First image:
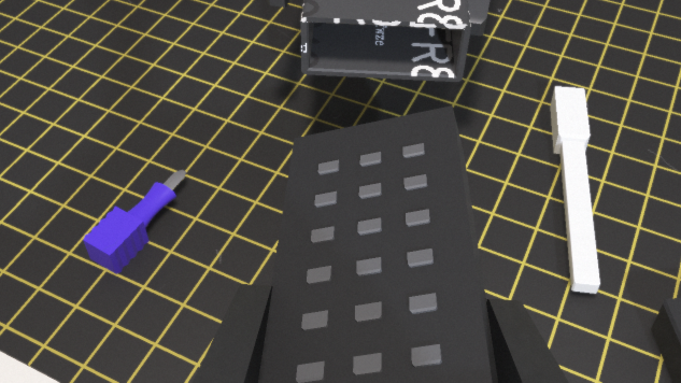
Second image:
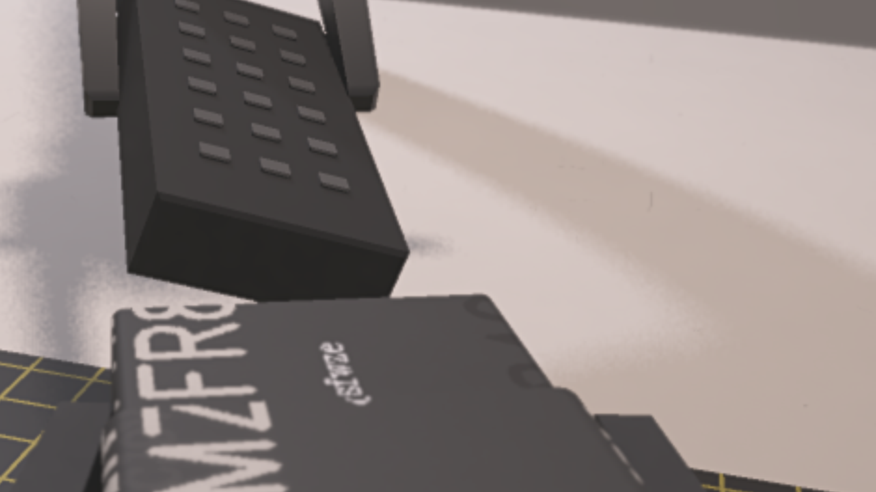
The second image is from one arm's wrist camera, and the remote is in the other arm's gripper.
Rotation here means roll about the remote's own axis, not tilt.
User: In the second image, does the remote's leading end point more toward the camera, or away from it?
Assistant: Toward
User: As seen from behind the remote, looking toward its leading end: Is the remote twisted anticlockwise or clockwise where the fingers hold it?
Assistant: Anticlockwise
